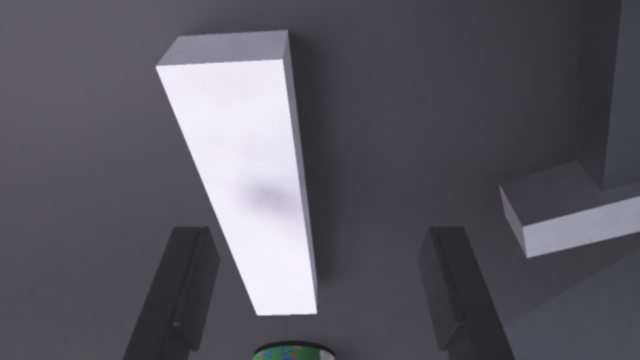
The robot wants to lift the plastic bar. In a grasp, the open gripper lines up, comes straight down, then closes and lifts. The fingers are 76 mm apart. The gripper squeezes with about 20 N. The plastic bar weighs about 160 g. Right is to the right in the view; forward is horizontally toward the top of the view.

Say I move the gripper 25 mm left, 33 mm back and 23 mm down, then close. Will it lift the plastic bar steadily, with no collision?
No.

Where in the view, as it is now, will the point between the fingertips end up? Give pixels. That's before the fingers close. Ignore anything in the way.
(267, 244)
